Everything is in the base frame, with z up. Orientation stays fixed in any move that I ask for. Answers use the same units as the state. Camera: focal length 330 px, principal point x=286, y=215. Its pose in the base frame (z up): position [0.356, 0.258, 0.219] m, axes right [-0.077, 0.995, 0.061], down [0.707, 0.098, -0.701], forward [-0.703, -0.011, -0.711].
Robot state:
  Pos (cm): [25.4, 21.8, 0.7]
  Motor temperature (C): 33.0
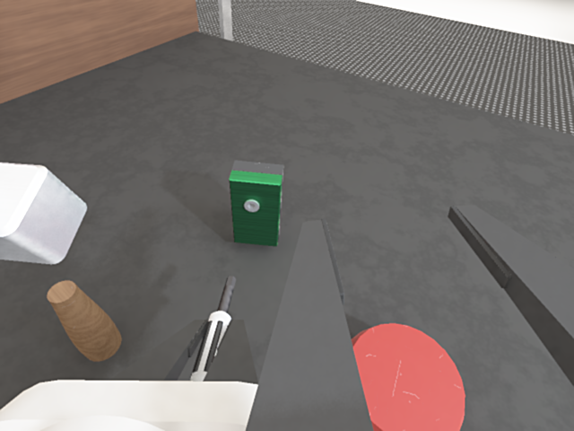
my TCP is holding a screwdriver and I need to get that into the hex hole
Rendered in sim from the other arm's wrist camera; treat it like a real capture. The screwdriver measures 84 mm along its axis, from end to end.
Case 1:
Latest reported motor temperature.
33.0 C
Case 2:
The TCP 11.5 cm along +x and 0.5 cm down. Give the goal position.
[36.9, 21.8, 0.2]
